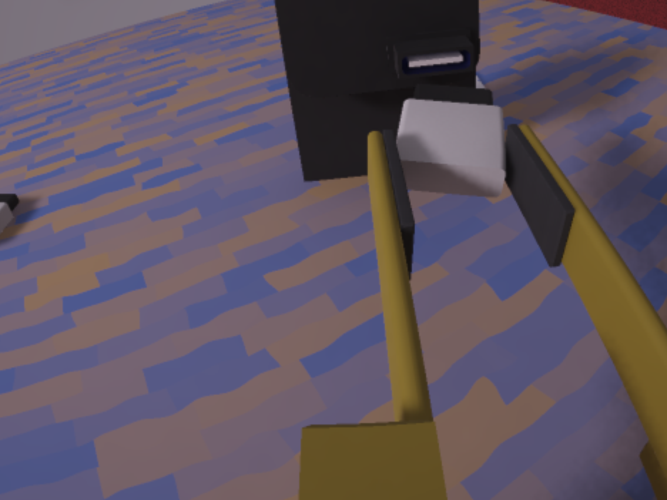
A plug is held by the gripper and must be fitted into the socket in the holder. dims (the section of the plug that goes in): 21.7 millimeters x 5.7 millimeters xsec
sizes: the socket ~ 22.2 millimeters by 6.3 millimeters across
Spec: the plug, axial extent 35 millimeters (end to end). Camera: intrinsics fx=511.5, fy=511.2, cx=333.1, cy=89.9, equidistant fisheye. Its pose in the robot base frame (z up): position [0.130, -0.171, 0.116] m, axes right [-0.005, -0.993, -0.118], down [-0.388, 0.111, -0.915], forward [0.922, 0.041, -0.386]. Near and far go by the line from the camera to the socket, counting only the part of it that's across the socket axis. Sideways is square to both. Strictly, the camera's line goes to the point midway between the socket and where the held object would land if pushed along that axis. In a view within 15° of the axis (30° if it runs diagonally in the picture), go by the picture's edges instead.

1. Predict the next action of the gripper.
Tilt the plug's tail end 17° right, pivoting on its leading end. Roll it 5° counterclockwise, as seen from its tail end. Shift the plug 1.5 mm toward the camera. Then slide it straight in.
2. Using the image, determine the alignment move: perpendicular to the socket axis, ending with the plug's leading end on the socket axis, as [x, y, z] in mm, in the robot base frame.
[0.0, 0.4, 1.4]
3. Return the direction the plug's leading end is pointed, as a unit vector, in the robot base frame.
[0.96, -0.25, 0.15]
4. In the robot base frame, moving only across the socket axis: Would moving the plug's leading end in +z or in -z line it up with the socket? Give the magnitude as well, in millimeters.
+z, 1.4 mm
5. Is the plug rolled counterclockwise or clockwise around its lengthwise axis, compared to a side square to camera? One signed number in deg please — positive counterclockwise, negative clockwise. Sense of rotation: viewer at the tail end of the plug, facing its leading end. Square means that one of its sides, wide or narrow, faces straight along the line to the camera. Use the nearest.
-2
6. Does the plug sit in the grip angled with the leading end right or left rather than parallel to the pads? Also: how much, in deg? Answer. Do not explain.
Right, 13°
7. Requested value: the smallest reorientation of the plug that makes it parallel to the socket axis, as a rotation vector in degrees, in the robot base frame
[0, 9, 14]
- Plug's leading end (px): x=453, y=94
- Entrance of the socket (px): x=436, y=62
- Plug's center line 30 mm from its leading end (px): x=449, y=165
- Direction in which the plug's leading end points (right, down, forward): [0.22, -0.53, 0.82]
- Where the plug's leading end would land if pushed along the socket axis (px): x=437, y=66
